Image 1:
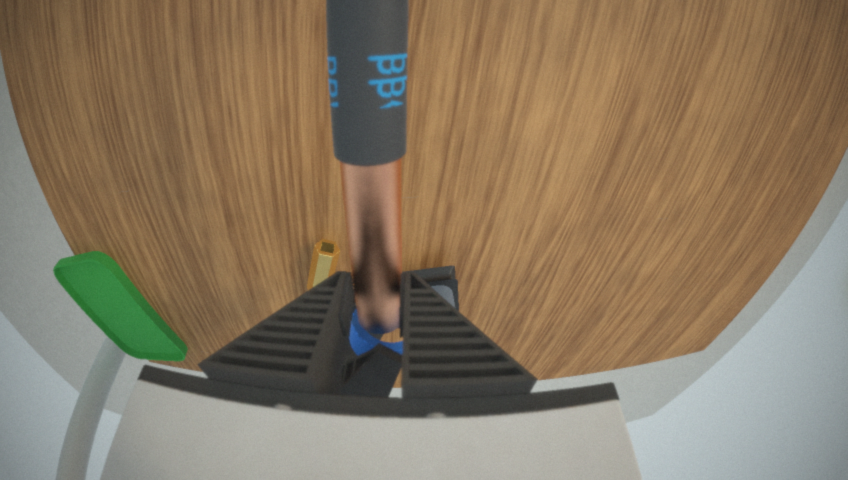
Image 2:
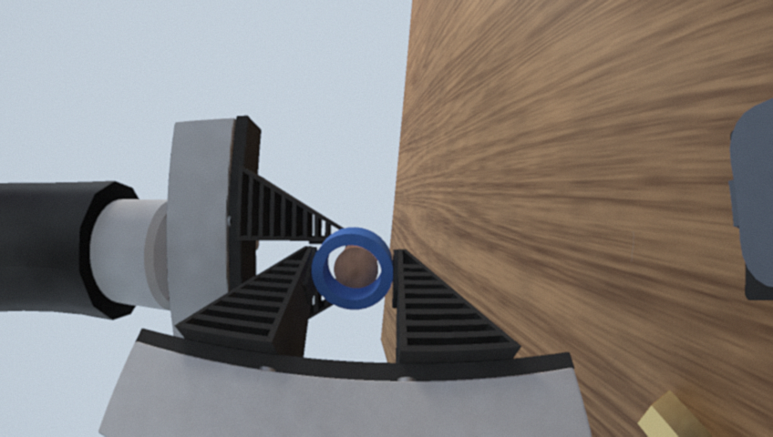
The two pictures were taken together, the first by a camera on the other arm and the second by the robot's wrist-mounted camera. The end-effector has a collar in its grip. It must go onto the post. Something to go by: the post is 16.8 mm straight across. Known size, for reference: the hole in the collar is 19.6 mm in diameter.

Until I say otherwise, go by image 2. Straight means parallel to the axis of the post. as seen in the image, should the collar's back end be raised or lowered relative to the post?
it should be raised.

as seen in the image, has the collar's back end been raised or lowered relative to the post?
it's been lowered.

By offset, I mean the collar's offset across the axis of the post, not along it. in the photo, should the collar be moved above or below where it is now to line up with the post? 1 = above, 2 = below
2

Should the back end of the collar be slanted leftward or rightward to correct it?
It should be slanted rightward.
